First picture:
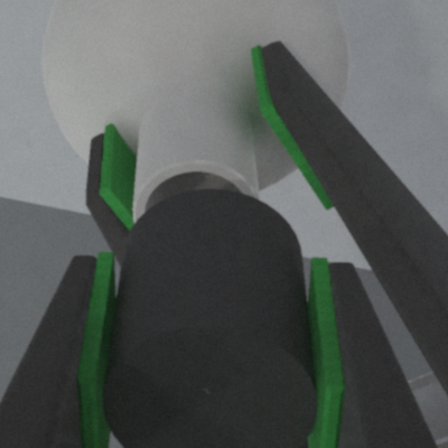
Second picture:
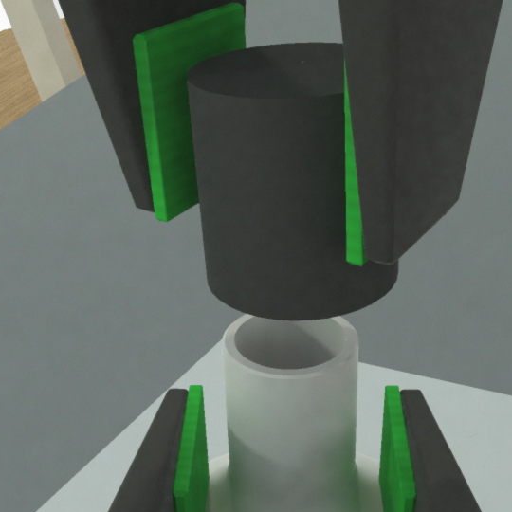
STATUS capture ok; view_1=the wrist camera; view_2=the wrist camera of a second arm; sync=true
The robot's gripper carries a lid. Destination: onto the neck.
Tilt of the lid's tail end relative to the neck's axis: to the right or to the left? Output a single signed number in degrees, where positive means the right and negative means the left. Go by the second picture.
-2
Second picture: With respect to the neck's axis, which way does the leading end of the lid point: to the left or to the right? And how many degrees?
2° right
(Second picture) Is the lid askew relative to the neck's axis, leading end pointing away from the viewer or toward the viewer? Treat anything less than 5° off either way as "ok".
ok
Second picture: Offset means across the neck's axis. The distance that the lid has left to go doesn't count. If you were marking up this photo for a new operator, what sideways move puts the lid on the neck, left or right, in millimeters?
Left, 2 mm
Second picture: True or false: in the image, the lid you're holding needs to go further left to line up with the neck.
True
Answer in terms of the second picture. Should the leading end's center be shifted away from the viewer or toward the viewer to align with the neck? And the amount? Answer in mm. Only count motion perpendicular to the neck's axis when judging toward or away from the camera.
1 mm away
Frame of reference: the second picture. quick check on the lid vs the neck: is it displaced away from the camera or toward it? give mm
toward the camera, 1 mm
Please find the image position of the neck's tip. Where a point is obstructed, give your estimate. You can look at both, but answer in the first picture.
(196, 215)
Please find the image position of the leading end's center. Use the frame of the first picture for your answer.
(212, 261)
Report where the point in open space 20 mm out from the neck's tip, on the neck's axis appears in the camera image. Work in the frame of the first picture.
(197, 319)
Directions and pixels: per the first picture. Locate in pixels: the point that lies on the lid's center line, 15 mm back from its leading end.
(210, 347)
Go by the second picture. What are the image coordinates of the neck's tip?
(290, 337)
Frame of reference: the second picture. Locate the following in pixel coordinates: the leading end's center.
(301, 273)
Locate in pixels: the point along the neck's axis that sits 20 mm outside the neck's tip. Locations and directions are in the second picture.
(287, 184)
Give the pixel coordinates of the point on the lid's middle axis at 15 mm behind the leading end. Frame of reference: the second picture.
(296, 149)
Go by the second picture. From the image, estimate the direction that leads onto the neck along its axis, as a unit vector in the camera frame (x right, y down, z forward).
[0.03, 0.87, 0.49]
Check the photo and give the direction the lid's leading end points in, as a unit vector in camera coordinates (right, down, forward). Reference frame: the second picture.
[0.06, 0.88, 0.48]
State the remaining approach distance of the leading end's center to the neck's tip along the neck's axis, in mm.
9 mm
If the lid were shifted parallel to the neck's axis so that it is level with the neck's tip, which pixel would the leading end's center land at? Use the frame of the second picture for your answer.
(302, 342)
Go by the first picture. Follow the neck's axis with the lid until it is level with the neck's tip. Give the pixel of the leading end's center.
(210, 216)
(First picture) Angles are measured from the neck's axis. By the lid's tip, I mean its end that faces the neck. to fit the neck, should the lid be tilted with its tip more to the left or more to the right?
left
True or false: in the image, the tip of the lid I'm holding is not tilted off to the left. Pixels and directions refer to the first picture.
True
